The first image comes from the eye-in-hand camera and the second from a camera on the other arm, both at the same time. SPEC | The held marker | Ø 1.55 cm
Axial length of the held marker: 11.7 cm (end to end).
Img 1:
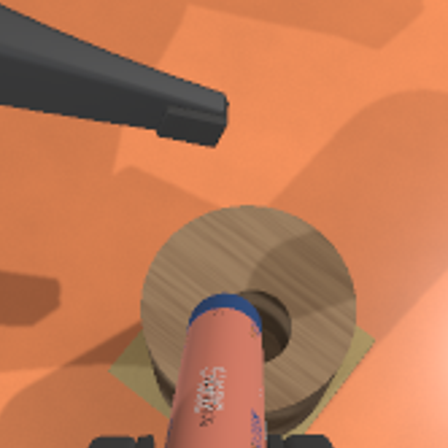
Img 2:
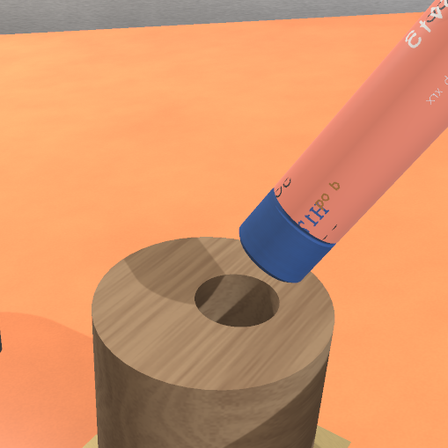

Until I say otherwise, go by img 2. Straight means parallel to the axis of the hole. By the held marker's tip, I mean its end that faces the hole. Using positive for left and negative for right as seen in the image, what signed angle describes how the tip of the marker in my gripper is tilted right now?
33°

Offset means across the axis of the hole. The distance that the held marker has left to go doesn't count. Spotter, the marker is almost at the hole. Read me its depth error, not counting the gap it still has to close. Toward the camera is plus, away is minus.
+5.8 mm

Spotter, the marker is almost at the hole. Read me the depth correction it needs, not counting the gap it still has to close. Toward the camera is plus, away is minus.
-5.8 mm

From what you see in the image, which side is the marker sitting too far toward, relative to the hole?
The right

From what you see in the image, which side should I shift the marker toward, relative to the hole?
The left

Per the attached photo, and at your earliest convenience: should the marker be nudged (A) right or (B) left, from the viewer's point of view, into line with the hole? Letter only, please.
B

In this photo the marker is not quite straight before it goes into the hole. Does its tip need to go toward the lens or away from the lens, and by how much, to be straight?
Away from the lens, 4°
